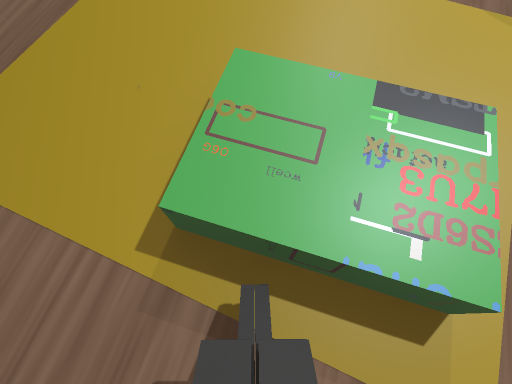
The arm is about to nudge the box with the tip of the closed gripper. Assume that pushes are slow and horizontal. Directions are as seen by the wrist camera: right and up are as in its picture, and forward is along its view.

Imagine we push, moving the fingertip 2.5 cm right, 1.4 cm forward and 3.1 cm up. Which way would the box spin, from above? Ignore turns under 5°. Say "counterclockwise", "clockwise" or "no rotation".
no rotation

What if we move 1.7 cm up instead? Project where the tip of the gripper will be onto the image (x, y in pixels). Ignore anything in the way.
(254, 251)

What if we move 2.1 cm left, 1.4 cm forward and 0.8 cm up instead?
(209, 265)

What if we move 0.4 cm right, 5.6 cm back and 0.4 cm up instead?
(272, 360)

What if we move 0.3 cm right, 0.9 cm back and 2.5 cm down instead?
(262, 364)
